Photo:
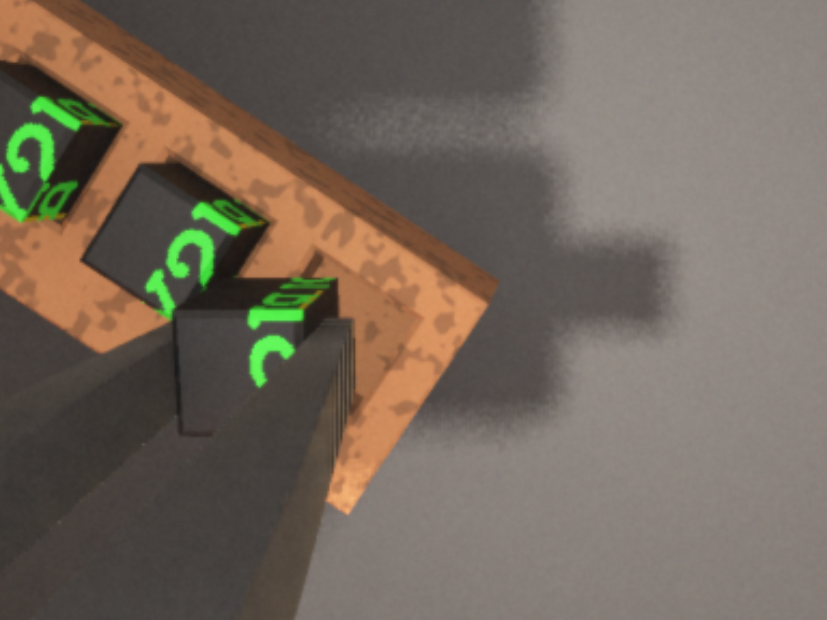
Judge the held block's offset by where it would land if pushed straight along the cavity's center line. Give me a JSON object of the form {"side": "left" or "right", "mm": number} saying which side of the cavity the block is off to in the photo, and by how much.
{"side": "left", "mm": 5.5}
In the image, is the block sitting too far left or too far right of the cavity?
Left
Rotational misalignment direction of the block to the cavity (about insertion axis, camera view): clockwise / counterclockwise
counterclockwise
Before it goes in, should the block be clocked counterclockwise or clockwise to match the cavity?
clockwise
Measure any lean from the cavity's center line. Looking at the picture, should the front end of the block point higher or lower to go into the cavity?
lower
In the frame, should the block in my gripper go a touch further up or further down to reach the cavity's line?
down
